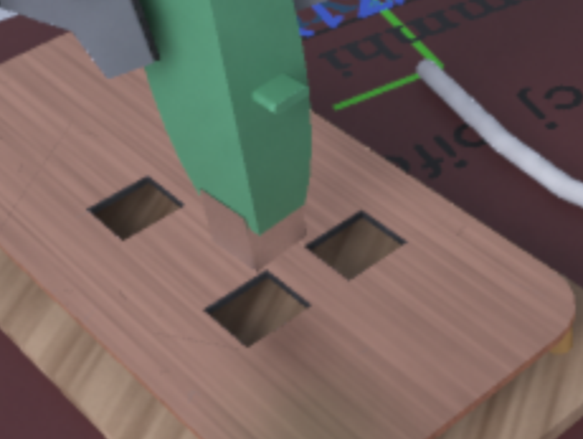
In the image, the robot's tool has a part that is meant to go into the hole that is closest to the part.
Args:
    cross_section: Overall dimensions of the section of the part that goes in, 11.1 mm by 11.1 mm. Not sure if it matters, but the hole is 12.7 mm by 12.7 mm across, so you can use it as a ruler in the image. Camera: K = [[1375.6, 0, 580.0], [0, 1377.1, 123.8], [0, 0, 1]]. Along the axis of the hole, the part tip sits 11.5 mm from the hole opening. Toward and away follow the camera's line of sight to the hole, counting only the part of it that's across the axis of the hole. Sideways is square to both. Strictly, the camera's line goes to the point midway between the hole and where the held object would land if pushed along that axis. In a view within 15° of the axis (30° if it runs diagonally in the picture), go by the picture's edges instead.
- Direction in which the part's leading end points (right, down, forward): [0.00, 0.77, 0.64]
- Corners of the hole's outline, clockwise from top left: [205, 309], [266, 271], [309, 305], [247, 346]

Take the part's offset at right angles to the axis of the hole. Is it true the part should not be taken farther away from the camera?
Yes
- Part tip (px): [260, 240]
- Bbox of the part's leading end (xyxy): [215, 209, 305, 272]
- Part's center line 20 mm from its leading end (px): [241, 150]

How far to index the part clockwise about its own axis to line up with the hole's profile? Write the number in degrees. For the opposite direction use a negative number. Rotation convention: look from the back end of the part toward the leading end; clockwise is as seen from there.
+5

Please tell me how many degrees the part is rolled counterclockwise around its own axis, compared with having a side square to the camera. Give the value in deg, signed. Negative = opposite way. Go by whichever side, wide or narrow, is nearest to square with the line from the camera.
+32
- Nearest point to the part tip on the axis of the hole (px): [244, 258]
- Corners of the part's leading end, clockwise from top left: [215, 243], [263, 209], [305, 237], [256, 272]

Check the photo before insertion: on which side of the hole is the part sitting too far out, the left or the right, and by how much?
The right, 3.2 mm

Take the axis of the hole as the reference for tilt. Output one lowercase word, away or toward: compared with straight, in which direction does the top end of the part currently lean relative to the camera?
toward

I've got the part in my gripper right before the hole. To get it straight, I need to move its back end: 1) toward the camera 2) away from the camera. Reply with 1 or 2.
2

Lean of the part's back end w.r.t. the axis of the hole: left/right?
Right
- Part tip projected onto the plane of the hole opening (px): [272, 289]
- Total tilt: 4 degrees
